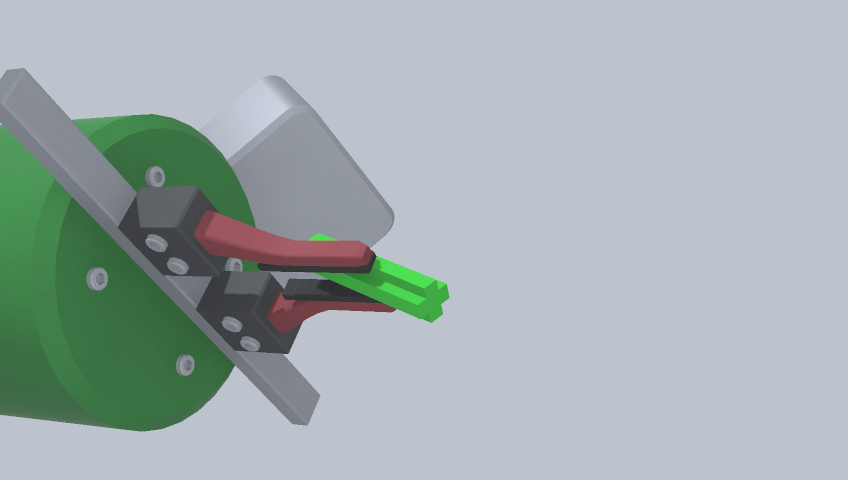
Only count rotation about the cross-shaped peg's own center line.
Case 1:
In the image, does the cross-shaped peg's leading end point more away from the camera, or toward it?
Toward

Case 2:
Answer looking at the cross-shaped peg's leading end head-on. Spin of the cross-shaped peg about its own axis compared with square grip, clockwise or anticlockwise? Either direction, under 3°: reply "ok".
Clockwise

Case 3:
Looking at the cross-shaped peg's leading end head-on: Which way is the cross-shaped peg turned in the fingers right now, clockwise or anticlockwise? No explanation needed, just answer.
Clockwise
